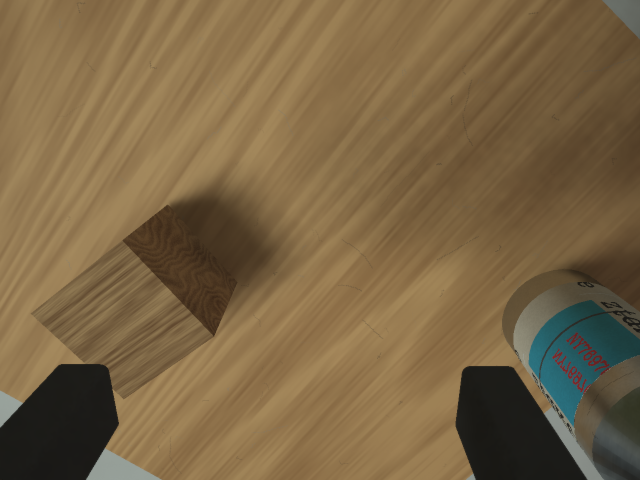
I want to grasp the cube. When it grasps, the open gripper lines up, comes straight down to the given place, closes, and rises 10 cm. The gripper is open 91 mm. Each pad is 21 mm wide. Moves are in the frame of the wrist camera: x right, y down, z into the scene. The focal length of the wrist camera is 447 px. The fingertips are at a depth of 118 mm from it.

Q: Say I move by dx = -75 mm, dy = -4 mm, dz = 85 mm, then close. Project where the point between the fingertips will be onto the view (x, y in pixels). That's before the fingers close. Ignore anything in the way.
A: (135, 323)

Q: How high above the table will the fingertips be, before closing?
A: 29 mm

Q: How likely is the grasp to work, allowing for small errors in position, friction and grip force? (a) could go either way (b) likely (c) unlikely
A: b

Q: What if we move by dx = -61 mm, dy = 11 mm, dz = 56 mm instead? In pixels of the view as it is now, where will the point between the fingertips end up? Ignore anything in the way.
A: (138, 374)

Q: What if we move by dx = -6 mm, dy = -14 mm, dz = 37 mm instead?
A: (278, 320)

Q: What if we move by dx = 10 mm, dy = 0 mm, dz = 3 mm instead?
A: (321, 394)
